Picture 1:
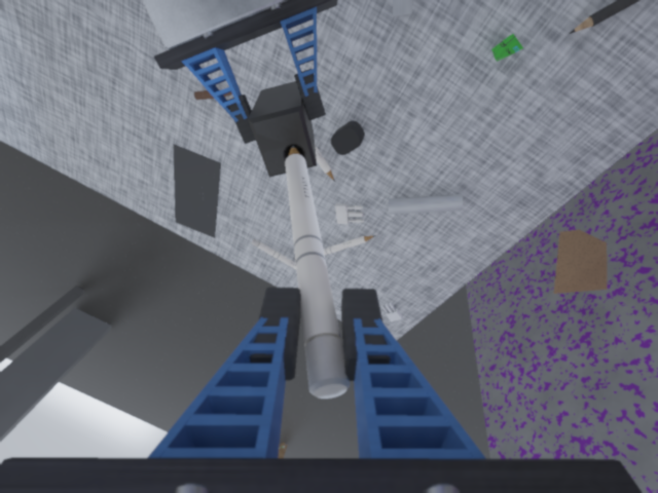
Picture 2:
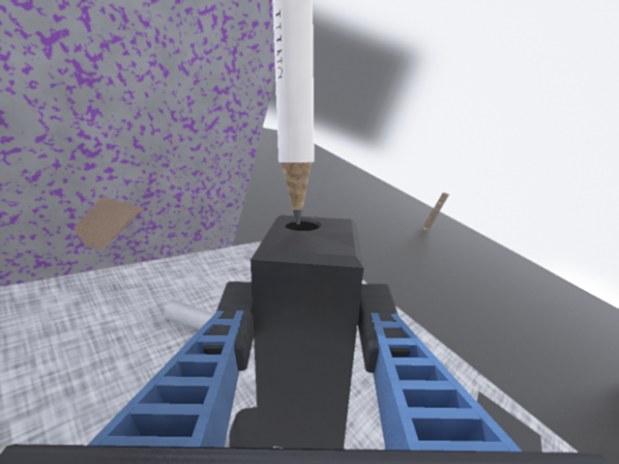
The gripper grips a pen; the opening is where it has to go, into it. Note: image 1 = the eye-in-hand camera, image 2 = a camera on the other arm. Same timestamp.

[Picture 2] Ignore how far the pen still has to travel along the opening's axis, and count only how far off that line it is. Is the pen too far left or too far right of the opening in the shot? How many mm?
Left, 1.3 mm
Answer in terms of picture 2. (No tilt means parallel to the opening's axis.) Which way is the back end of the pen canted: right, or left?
It's canted left.
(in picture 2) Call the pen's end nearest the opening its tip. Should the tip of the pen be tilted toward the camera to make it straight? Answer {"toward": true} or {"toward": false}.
{"toward": false}
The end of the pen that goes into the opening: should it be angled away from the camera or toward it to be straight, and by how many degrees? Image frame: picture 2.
Away from the camera, 7°
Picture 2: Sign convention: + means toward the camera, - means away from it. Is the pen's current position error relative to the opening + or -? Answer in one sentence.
The error is +.
